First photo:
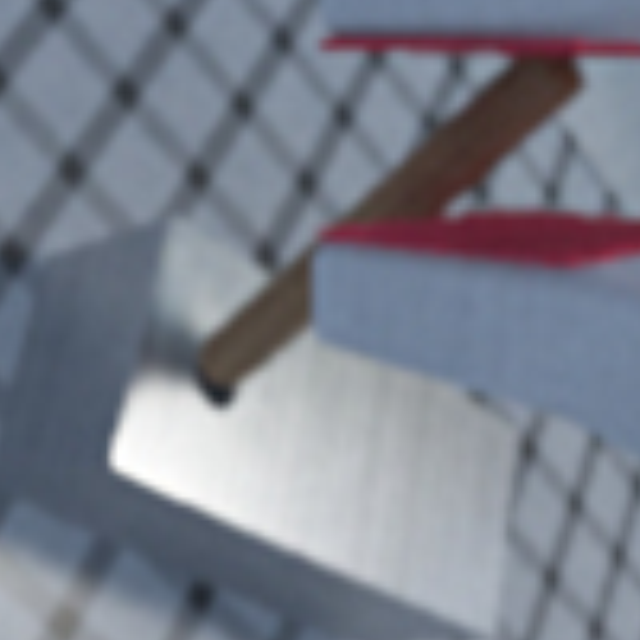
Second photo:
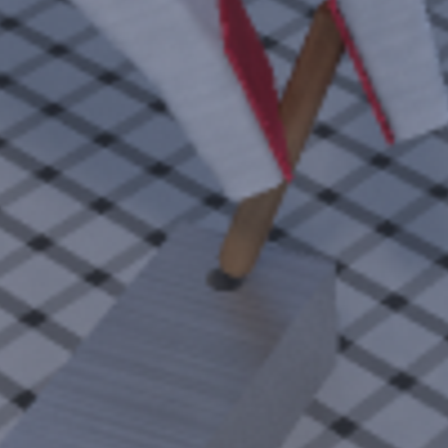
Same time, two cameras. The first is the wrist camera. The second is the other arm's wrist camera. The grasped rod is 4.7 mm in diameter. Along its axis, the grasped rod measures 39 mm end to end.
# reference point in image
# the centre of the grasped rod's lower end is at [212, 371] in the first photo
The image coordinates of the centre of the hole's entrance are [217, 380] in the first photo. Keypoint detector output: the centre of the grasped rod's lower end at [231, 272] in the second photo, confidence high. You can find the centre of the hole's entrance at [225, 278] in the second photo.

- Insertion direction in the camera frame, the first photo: [-0.71, 0.31, 0.63]
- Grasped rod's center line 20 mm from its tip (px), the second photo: [283, 145]
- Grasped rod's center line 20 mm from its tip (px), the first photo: [373, 230]
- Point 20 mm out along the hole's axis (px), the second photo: [216, 147]
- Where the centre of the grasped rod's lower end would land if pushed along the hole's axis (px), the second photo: [231, 274]
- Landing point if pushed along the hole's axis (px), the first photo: [209, 371]

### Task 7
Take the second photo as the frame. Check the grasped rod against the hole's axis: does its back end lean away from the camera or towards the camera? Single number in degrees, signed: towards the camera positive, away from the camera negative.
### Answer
-0.2
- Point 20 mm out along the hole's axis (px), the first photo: [413, 335]

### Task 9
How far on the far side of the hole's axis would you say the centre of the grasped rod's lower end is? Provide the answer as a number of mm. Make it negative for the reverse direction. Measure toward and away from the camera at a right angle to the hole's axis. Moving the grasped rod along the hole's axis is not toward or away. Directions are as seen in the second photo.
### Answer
+0.8

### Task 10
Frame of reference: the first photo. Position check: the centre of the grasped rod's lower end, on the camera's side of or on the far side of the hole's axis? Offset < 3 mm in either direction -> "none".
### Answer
none
